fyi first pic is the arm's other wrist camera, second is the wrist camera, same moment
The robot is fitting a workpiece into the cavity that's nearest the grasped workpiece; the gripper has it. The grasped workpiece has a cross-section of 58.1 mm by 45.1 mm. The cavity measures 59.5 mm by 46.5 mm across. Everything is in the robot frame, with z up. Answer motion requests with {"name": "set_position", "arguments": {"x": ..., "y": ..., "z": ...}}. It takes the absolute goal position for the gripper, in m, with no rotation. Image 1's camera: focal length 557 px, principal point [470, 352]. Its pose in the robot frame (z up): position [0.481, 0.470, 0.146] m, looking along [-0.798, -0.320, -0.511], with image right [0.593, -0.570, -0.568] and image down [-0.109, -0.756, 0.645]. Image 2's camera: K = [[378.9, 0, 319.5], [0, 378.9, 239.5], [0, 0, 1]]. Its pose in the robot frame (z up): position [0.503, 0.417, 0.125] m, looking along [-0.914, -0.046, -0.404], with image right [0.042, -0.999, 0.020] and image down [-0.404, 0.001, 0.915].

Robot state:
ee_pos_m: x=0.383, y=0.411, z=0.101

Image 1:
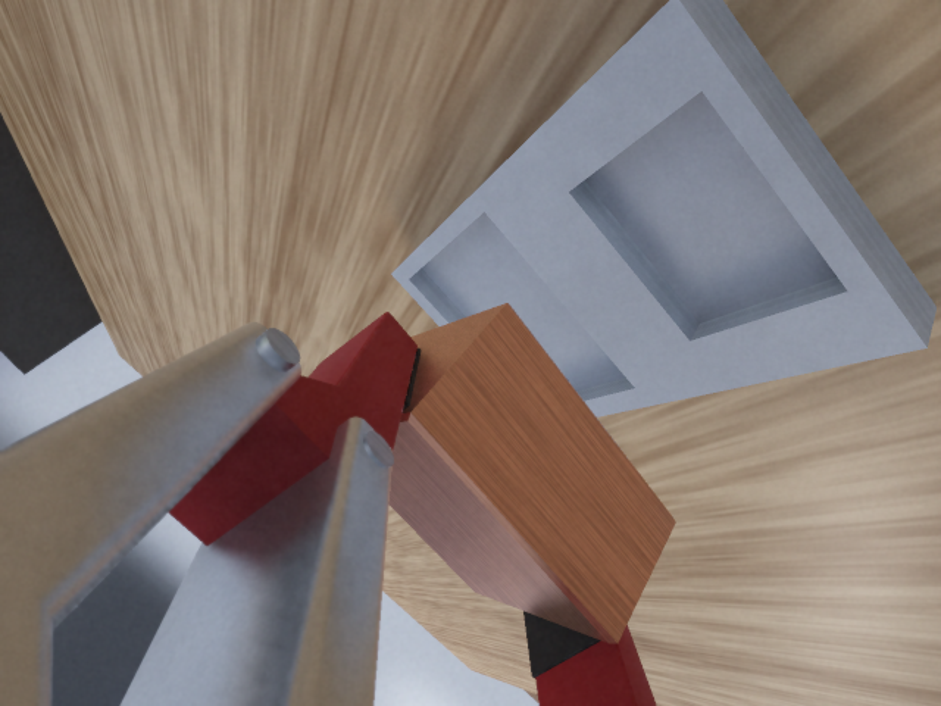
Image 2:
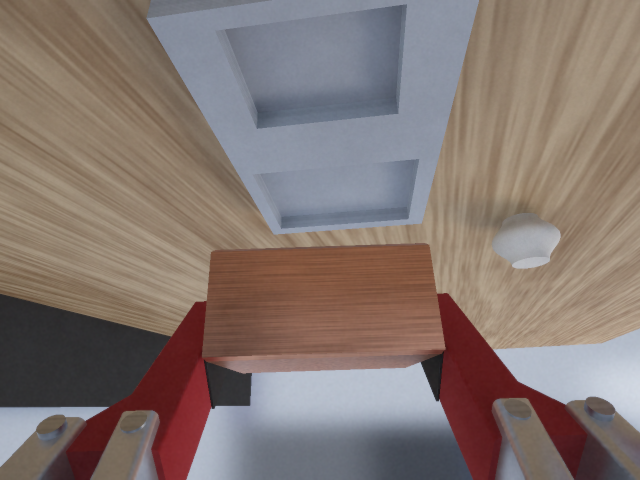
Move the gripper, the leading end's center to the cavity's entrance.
{"name": "set_position", "arguments": {"x": 0.397, "y": 0.411, "z": 0.032}}
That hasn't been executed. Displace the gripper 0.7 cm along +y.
{"name": "set_position", "arguments": {"x": 0.383, "y": 0.418, "z": 0.101}}
